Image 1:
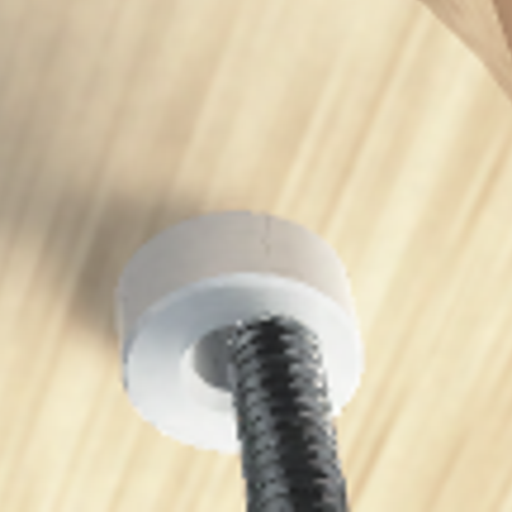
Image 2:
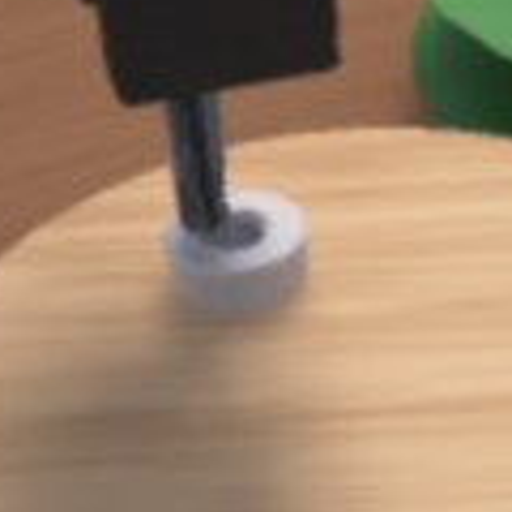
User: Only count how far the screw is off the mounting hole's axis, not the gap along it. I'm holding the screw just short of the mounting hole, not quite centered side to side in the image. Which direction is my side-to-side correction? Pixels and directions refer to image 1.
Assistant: Leftward.
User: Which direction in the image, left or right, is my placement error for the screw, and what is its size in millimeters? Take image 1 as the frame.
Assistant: Right, 2 mm
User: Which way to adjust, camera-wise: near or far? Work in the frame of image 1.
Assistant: Far.
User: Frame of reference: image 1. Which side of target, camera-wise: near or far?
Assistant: Near.
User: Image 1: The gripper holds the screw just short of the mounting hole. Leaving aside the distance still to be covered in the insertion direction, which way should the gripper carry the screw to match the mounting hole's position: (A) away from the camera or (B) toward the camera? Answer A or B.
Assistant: A
